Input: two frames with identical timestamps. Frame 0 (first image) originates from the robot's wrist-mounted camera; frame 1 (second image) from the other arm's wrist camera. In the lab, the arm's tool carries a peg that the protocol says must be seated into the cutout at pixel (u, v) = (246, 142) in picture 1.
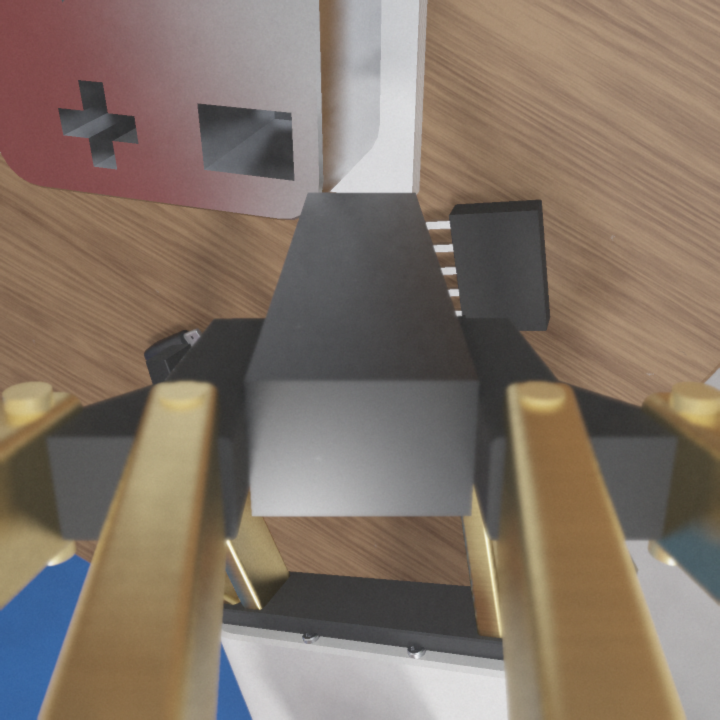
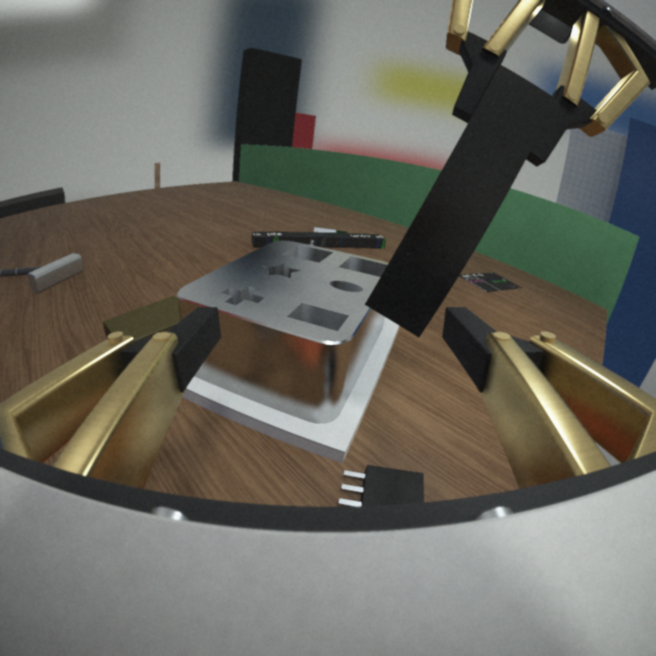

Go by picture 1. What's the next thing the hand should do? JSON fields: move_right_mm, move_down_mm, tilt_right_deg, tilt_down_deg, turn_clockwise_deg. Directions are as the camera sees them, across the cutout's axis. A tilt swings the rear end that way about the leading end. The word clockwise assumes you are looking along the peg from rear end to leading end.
{"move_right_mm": -35.8, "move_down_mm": -11.7, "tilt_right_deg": -18, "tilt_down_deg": 11, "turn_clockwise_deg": 2}
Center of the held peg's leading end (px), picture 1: (361, 228)
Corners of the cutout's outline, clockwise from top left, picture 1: (197, 103), (291, 112), (294, 181), (204, 169)
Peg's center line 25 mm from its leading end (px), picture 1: (361, 255)
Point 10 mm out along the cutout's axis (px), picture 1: (228, 155)
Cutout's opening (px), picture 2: (318, 316)
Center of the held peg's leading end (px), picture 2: (393, 315)
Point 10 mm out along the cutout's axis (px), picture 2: (320, 297)
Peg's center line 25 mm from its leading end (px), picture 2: (425, 263)
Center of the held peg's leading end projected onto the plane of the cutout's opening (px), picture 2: (386, 348)
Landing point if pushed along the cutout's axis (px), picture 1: (381, 203)
